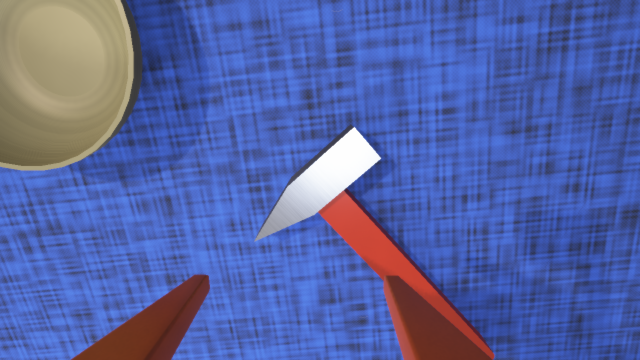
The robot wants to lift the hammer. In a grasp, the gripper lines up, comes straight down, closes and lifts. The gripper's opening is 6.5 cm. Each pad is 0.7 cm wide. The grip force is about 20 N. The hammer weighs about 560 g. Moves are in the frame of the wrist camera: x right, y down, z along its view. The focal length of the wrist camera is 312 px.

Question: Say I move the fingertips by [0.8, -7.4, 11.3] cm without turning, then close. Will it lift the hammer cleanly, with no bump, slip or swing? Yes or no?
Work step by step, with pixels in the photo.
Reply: Open fingertips: [275, 130] and [363, 130]
Their height above the table: 0.3 cm
Way in: clear.
The fingers overlap it by 2.4 cm from their tips.
They meet a corner or a slope.
That's too steep for friction to hold.
Answer: No
